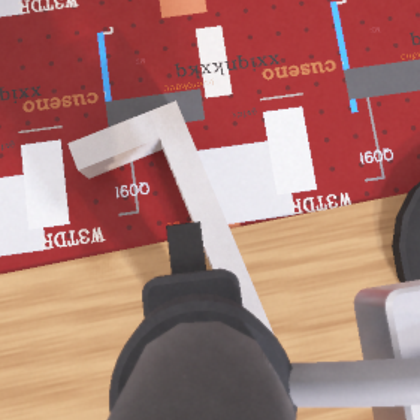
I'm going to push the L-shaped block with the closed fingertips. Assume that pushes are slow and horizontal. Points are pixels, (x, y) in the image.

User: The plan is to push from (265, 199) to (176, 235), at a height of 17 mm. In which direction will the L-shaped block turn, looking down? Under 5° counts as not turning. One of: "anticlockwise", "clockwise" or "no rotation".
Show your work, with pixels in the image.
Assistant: In the image, it goes mostly left.
The center of mass is at (184, 202).
The push's line passes below the center of mass.
Pushing left, below the center of mass, turns it clockwise.
Answer: clockwise
